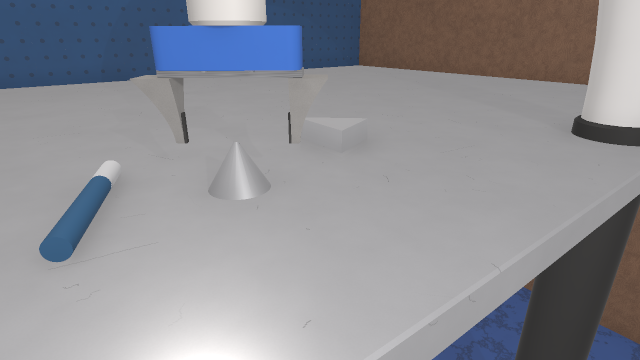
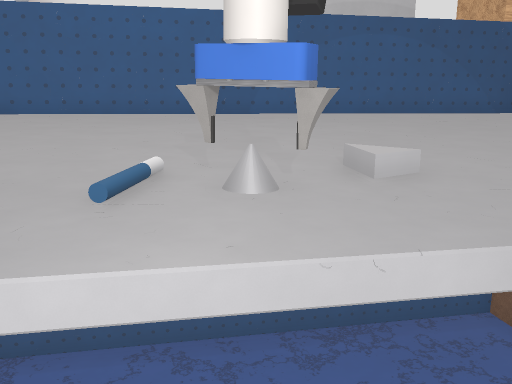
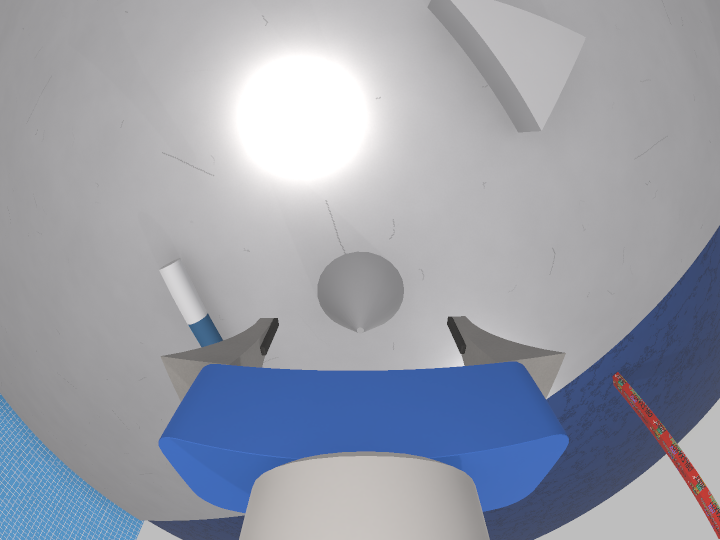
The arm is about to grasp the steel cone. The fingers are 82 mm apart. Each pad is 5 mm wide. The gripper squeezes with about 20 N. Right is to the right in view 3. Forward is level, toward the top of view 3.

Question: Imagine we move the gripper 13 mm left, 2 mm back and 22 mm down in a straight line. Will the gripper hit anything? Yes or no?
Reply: No
